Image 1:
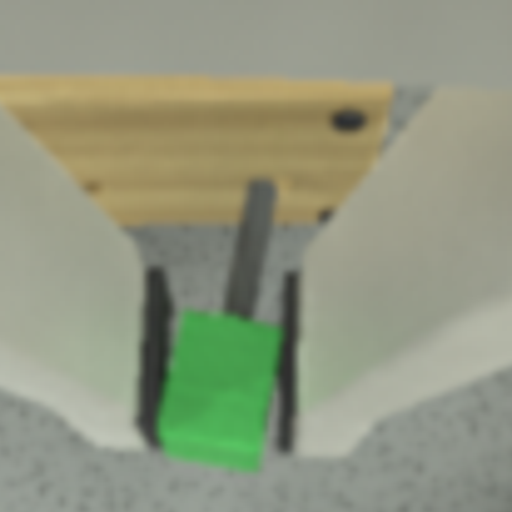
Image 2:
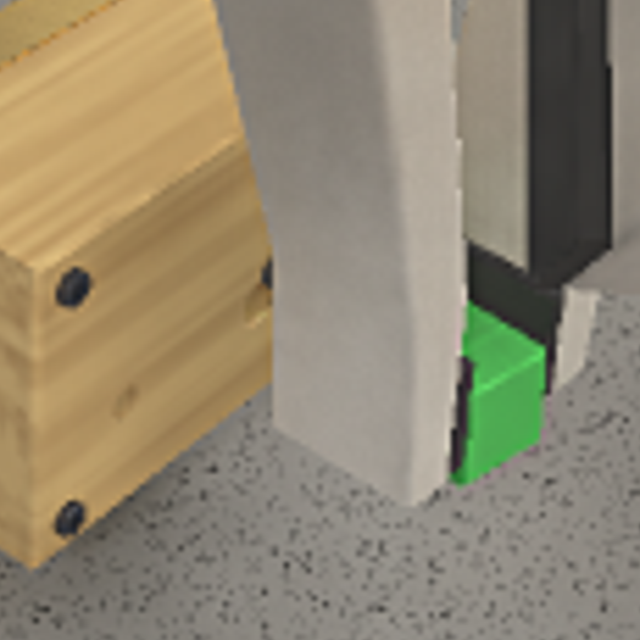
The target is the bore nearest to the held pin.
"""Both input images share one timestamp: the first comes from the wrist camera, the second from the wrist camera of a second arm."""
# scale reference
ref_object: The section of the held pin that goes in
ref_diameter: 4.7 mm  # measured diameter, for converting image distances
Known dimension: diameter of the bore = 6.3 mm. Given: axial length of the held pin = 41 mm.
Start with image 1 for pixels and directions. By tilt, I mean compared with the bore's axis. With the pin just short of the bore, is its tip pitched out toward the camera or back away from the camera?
Back away from the camera
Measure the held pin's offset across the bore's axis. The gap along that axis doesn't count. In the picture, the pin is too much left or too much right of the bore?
Too much left
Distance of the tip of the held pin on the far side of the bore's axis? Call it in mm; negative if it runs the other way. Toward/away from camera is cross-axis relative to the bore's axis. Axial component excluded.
-7.4
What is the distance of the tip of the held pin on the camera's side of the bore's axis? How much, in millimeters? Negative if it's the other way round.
+7.4
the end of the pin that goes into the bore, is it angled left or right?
right
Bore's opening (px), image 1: (272, 186)
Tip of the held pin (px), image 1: (264, 184)
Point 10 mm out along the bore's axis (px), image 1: (272, 249)
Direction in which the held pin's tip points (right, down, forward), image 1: [0.18, -0.94, 0.30]
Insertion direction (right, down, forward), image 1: [0.00, -0.97, 0.22]
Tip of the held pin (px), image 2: (273, 269)
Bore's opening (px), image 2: (260, 300)
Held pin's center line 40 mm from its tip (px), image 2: (501, 417)
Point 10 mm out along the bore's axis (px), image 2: (321, 334)
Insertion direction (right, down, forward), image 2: [-0.75, -0.38, 0.54]
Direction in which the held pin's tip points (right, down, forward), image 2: [-0.62, -0.38, 0.69]
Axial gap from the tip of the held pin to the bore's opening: 2.5 mm
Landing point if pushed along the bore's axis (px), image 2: (257, 260)
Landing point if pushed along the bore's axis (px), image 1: (264, 167)
